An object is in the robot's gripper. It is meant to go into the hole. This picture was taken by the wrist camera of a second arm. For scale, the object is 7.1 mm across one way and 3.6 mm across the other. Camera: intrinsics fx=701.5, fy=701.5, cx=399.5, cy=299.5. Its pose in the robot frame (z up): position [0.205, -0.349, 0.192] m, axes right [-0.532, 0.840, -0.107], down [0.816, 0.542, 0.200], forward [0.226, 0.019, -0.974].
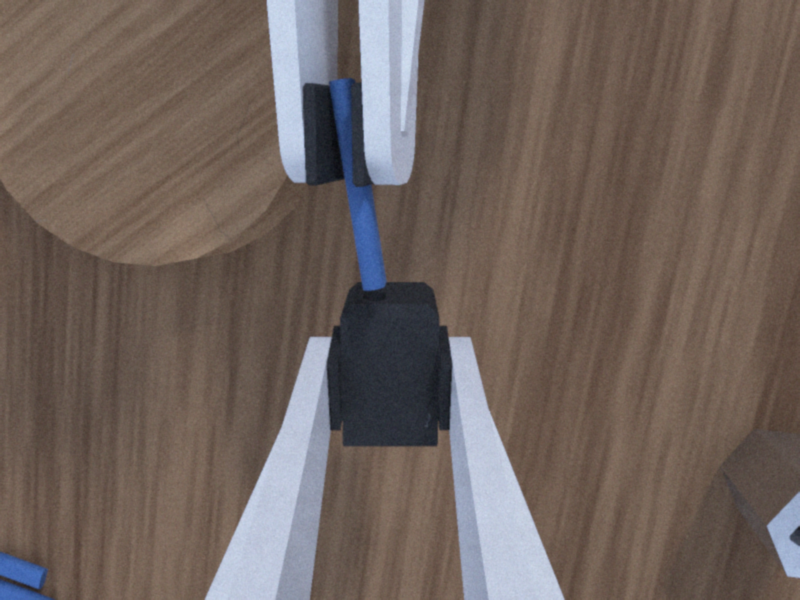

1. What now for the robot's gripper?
Swing the object's tail end 8 degrees right, pivoting on its leading end. Turn it 4 degrees counterclockwise, as seen from its tail end. Shift the object 14.5 mm away from the camera. Then guide it straight in.

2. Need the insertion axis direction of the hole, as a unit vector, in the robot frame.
[0.85, 0.53, -0.04]

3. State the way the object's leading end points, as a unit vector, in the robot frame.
[0.76, 0.65, -0.05]

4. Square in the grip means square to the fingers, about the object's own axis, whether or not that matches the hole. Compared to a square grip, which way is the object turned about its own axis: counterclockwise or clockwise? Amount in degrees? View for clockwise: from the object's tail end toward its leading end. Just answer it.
Counterclockwise, 13 degrees
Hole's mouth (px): [374, 296]
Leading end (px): [374, 285]
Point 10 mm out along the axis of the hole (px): [374, 242]
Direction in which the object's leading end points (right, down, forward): [0.15, 0.96, 0.23]
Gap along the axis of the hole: 5.3 mm
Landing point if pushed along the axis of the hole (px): [375, 316]
